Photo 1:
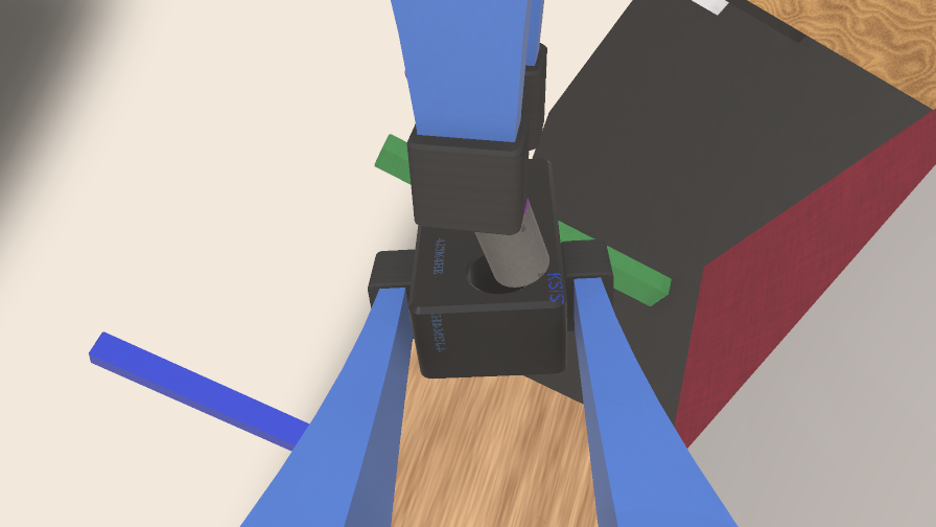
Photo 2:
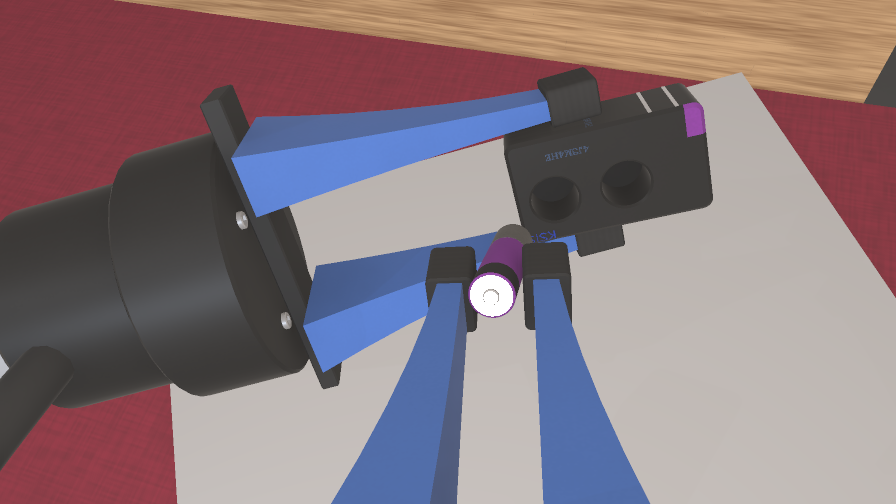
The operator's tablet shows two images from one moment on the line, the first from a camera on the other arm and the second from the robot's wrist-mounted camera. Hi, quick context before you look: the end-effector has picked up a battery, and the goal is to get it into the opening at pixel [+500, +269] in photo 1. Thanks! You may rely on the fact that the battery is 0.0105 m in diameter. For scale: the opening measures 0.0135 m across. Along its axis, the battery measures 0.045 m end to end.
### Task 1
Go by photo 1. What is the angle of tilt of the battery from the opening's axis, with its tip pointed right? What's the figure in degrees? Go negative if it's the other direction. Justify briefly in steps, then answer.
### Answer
Tip at (521, 266)
10 mm back along its center line: (506, 227)
If it were straight, that would be at (519, 222)
The difference has a component of 13.6 px left
At about 5.81 px/mm, that's 13.6 / 5.81 = 2.3 mm
Its rear end leans asin(2.3 / 10) = 13° that way, so its tip points right
Answer: 13

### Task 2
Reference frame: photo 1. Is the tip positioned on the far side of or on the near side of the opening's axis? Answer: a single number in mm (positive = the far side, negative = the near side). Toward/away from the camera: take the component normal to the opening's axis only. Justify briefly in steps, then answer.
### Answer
Photo 1: tip at (521, 266), opening at (500, 269)
Photo 2: tip at (513, 242), opening at (555, 199)
Let g be the gap along the axis, d the offset away from photo 1's camera, and s the offset to the right in photo 1
s ≈ 4.0 mm
In photo 1 it looks 0.2 mm out along the axis: 0.77 g + 0.64 d - 0.01 s = 0.2
In photo 2 it looks -13.3 mm across the axis (right is positive): 1.0 d + 0.05 s = -13.3
Solving: g = 11.5 mm, d = -13.5 mm
Answer: -13.5

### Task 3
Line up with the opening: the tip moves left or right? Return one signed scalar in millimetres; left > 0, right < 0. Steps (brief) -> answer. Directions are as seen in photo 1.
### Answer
Tip at (521, 266), opening at (500, 269)
Gap along the axis ≈ 11.7 mm
Pushed straight in, it lands at (524, 313)
Its miss has a component of 20.5 px right
Scale that way ≈ 5.07 px/mm
Offset = 20.5 / 5.07 = 4.0 mm
Answer: 4.0

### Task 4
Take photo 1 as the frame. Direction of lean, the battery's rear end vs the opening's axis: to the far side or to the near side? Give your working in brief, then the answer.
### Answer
Tip at (521, 266)
10 mm back along its center line: (506, 227)
If it were straight, that would be at (519, 222)
The difference has a component of 2.8 px to the near side
At about 3.48 px/mm, that's 2.8 / 3.48 = 0.8 mm
Its rear end leans asin(0.8 / 10) = 5° that way, so its tip points to the far side
Answer: near side

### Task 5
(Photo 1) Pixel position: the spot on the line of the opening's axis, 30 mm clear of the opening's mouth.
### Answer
(490, 142)

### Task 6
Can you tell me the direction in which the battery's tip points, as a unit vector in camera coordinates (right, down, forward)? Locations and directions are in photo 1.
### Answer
[0.32, 0.68, 0.66]

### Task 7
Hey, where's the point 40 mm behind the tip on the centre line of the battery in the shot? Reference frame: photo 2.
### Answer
(494, 289)

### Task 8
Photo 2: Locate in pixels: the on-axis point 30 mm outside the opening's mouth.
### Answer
(564, 250)

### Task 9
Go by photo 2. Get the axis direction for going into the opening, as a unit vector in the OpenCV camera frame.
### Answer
[0.05, -0.47, 0.88]

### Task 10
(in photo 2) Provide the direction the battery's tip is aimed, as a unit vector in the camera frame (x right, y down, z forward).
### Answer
[0.20, -0.28, 0.94]

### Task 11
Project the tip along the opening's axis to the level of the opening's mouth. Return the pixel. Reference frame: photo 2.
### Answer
(512, 223)
